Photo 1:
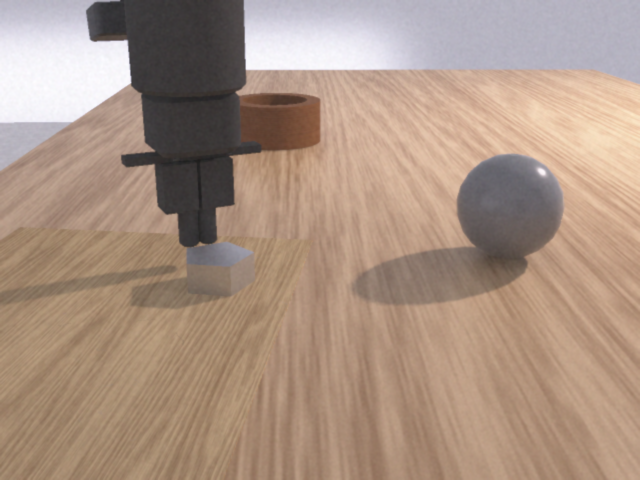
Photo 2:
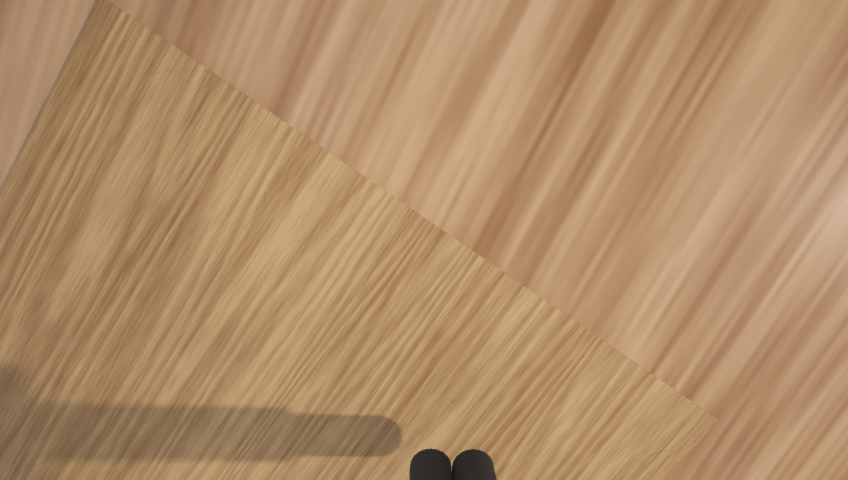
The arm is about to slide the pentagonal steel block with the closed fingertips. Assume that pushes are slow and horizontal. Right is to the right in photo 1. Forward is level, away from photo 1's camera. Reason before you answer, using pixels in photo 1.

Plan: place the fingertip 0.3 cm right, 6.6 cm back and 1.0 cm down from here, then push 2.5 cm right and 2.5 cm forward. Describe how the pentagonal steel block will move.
Center of mass: (217, 268)
Path: (187, 295) to (233, 279)
Looking along the push, its line passes 1.3 cm right of the center of mass.
Pushing on the right turns it counterclockwise.
Answer: It slides, and turns counterclockwise by about 45° (seen from above).
